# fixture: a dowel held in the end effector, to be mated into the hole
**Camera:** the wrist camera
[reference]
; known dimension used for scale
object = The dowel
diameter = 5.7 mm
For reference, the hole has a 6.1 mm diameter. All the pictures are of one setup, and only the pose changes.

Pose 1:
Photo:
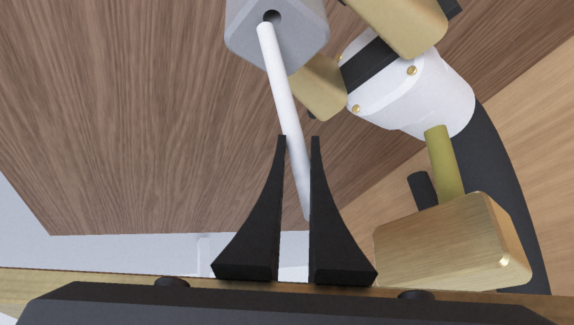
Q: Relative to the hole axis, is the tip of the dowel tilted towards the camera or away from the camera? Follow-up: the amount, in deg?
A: 14° towards
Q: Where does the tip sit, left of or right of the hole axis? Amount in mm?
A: 2.7 mm left
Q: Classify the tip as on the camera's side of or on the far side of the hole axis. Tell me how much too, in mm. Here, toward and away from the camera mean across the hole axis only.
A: 2.3 mm to the far side
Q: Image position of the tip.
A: (264, 26)
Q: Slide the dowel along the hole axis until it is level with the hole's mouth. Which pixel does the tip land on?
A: (264, 25)

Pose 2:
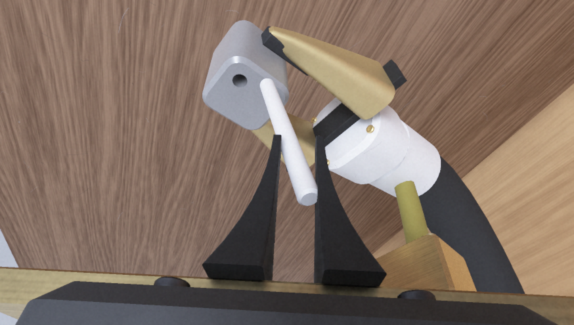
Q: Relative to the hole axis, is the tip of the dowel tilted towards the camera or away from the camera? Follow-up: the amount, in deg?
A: 8° away
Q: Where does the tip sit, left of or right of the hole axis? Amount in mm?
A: 10.9 mm right
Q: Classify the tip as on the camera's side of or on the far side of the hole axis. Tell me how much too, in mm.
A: 2.8 mm to the camera's side
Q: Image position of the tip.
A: (266, 84)
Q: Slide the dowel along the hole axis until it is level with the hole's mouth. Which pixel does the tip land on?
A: (266, 77)

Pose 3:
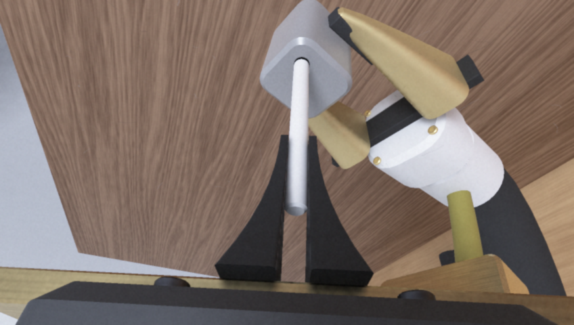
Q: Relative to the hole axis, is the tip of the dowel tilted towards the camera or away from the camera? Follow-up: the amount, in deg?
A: 1° towards
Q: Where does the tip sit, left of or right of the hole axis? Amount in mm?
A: 0.1 mm left
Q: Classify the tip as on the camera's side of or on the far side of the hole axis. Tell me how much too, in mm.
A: 0.1 mm to the far side
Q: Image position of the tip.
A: (301, 65)
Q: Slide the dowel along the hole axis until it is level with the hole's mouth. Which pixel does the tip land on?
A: (301, 64)

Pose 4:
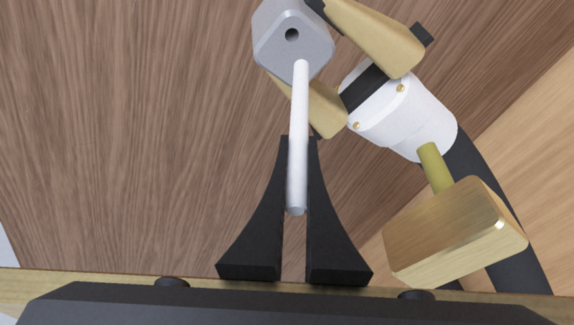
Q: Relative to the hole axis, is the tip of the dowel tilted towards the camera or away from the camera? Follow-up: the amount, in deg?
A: 1° towards
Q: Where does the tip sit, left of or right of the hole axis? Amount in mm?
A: 0.5 mm right
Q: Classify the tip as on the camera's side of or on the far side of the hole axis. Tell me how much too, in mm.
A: 1.7 mm to the far side
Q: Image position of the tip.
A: (301, 65)
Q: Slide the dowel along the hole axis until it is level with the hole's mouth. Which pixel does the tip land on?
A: (294, 38)

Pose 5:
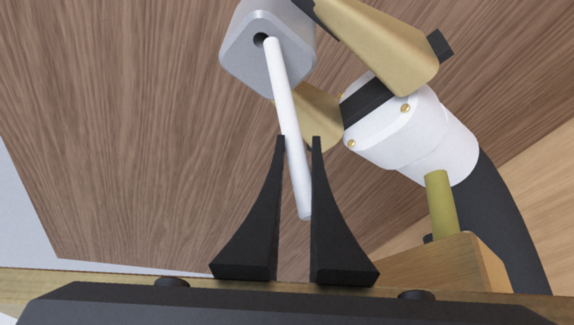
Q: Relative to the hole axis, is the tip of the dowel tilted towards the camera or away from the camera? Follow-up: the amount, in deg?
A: 11° towards
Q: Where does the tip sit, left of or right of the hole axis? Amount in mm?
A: 3.3 mm right
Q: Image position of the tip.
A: (270, 41)
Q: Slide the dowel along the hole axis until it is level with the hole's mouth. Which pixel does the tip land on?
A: (271, 40)

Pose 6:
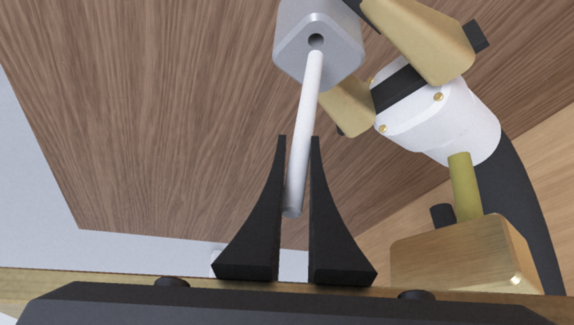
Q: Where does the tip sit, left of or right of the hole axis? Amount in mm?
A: 0.0 mm
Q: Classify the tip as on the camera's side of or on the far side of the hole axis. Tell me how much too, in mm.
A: 1.4 mm to the far side
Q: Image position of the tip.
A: (316, 55)
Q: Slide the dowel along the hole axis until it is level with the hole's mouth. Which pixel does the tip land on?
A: (315, 43)

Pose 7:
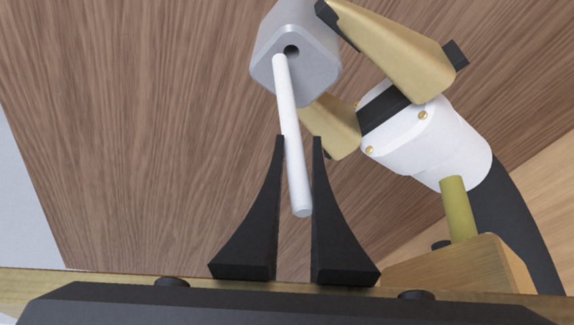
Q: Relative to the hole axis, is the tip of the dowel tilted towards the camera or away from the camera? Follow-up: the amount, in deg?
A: 4° towards
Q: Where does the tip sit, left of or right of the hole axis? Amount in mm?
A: 4.2 mm left
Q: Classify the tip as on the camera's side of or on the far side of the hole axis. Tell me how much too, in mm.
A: 1.6 mm to the far side
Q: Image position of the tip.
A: (279, 58)
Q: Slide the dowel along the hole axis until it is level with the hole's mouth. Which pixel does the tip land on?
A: (279, 54)

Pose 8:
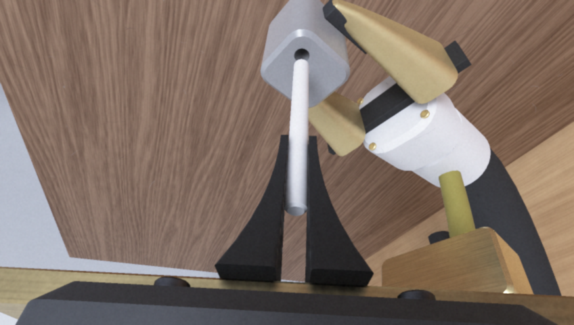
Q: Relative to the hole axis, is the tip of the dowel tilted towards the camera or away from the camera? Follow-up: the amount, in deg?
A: 0°
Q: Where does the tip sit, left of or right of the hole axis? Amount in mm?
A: 0.0 mm
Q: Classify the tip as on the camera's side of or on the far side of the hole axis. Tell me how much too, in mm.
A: 0.0 mm
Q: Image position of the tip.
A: (301, 65)
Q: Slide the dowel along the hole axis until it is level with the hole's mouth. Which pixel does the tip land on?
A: (301, 55)
